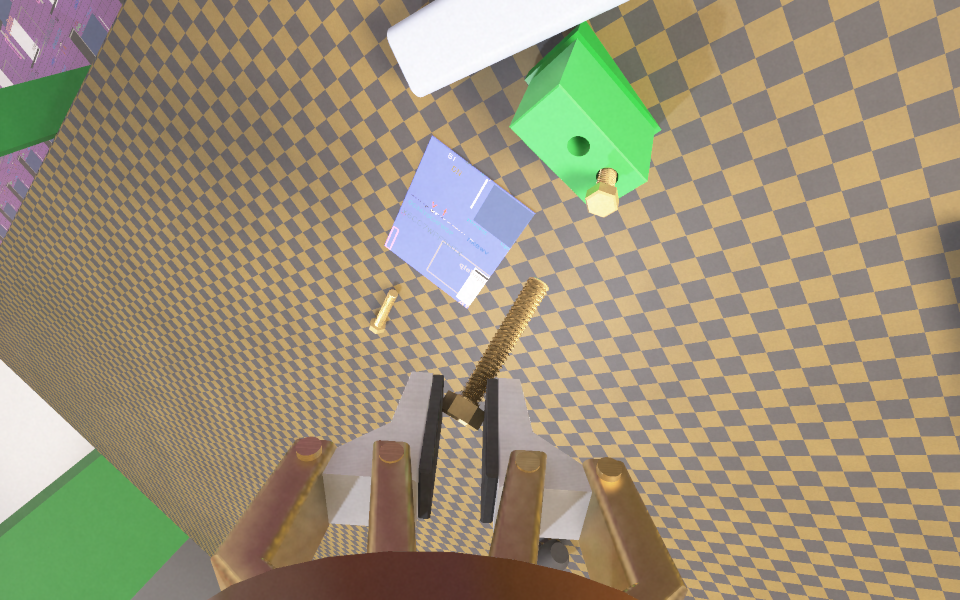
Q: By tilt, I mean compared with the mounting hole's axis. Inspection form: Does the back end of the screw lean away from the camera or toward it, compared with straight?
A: The back end leans 23° away from the camera.
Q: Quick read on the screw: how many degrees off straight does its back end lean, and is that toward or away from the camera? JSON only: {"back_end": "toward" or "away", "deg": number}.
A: {"back_end": "away", "deg": 23}
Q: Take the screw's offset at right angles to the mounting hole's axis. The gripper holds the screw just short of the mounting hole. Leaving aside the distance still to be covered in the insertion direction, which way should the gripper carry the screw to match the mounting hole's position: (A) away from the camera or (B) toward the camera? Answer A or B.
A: B
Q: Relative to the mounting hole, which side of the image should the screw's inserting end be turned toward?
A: Left
